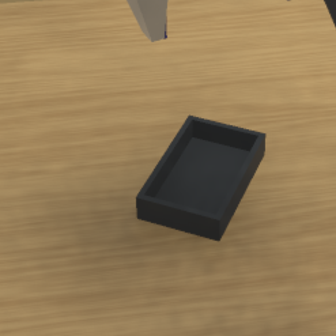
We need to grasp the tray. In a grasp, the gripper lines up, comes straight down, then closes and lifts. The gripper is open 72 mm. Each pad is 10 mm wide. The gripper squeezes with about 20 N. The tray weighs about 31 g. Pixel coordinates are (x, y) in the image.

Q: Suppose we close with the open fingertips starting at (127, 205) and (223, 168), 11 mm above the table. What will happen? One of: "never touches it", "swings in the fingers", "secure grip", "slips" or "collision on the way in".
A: secure grip
